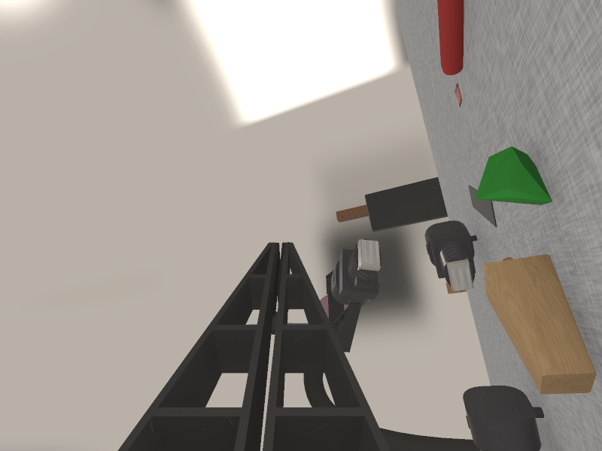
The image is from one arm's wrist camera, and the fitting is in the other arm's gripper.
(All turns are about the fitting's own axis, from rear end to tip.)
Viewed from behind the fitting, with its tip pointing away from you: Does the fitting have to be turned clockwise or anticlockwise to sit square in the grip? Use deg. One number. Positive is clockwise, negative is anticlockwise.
4
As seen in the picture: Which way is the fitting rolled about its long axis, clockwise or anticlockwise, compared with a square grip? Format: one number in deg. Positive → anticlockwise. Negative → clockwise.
-4
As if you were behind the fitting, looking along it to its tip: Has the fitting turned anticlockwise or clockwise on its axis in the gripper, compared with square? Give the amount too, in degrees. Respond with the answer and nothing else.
Anticlockwise, 4°
